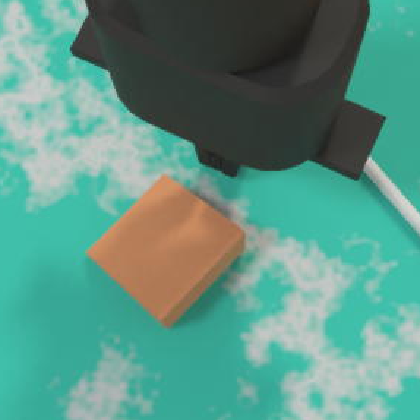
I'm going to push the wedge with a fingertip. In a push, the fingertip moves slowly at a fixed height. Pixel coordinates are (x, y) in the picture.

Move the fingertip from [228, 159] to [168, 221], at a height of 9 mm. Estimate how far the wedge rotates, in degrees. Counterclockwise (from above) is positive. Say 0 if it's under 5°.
27
